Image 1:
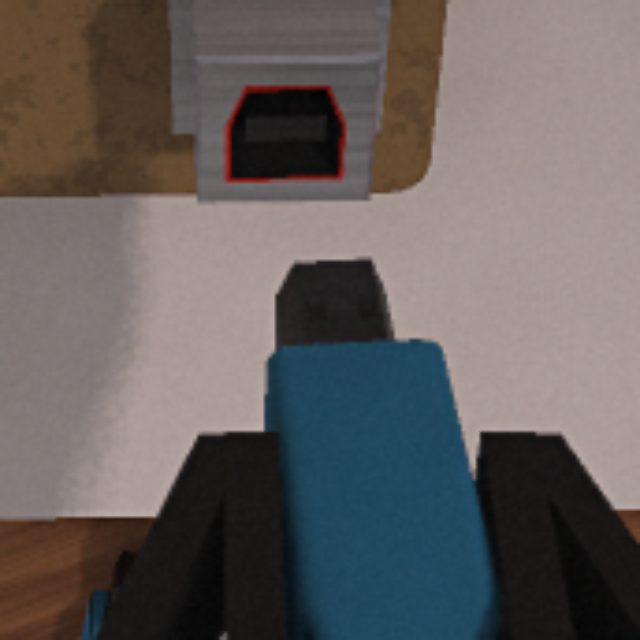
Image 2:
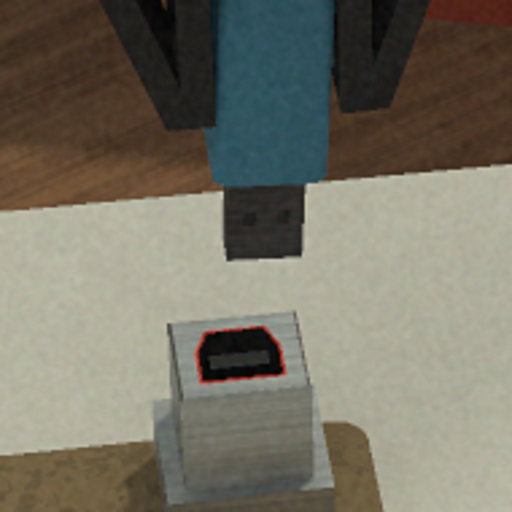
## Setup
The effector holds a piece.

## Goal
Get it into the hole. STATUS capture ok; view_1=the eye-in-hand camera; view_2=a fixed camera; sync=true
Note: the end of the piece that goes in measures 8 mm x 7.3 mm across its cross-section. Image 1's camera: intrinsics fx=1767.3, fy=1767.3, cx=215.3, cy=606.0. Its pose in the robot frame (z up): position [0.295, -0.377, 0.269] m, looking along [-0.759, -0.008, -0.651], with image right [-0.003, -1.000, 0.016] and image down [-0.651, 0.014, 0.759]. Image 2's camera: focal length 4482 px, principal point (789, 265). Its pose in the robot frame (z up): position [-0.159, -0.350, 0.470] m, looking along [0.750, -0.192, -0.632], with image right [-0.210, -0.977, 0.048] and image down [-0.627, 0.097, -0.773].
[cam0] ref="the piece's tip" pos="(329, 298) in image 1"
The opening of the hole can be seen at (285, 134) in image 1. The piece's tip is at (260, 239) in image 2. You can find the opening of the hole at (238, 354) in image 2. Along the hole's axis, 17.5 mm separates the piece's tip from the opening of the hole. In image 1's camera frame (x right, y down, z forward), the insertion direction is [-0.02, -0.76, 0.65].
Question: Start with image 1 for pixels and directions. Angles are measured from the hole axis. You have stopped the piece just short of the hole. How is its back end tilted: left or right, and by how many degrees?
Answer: Right, 3°
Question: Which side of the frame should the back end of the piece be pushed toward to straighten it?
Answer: Left
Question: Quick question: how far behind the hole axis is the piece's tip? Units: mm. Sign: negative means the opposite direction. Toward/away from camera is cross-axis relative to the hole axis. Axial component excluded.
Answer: +2.3
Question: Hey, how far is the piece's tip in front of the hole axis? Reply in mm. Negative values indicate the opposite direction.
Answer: -2.3
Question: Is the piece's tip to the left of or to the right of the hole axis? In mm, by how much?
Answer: Right, 2.3 mm
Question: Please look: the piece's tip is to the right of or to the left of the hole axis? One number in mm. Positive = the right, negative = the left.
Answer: +2.3
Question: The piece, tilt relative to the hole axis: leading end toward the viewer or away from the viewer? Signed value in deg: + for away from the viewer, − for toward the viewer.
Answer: 0
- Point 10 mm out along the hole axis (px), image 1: (291, 212)
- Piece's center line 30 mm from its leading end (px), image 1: (384, 608)
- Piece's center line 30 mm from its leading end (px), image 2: (269, 9)
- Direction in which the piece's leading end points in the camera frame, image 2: [-0.10, 0.78, 0.62]
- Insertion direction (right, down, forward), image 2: [-0.05, 0.77, 0.63]
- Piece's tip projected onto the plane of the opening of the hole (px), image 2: (264, 364)
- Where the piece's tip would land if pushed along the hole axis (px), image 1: (317, 156)
